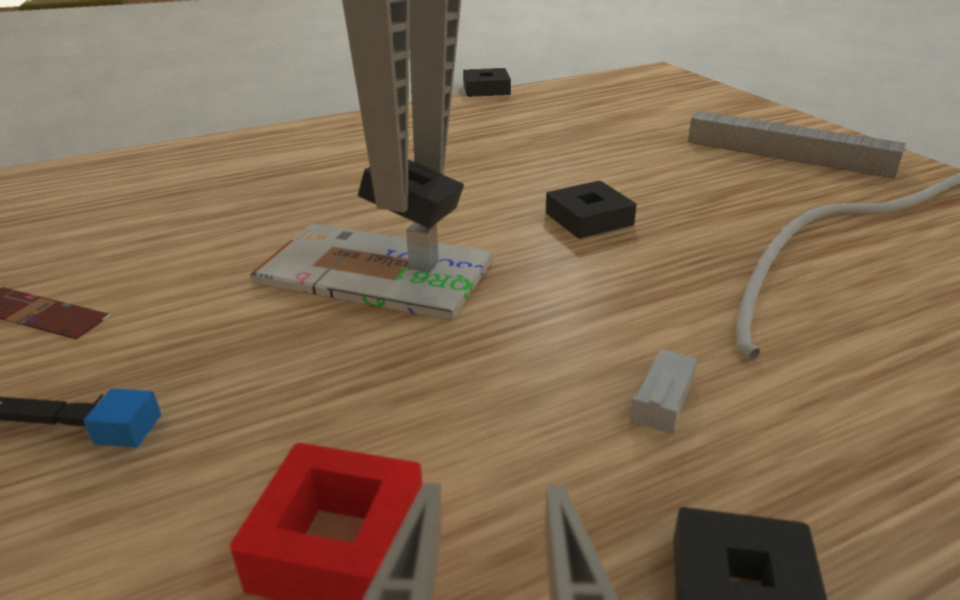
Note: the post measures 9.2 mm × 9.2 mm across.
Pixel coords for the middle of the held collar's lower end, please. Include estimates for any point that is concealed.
[408, 202]
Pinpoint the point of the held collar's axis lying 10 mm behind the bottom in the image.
[415, 178]
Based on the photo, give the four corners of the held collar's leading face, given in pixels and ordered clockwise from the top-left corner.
[355, 195], [390, 178], [457, 208], [429, 229]
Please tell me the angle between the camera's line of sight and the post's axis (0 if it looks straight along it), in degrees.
63°
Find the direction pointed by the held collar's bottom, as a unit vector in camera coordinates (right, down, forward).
[-0.32, 0.83, 0.45]
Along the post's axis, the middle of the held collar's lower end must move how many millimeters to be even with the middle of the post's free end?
9.7 mm
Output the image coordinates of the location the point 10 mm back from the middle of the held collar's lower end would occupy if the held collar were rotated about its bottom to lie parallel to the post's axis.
[406, 178]
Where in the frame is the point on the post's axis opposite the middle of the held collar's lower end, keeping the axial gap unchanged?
[420, 204]
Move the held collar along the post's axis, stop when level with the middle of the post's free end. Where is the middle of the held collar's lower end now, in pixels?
[410, 224]
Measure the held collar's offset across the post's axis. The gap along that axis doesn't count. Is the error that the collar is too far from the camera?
Yes
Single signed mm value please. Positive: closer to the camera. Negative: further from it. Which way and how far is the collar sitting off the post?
-2.1
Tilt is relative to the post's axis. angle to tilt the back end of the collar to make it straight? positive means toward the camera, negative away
+2°
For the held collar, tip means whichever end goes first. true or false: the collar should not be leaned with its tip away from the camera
false
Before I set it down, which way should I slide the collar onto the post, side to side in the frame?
Right
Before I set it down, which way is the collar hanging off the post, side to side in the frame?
Left
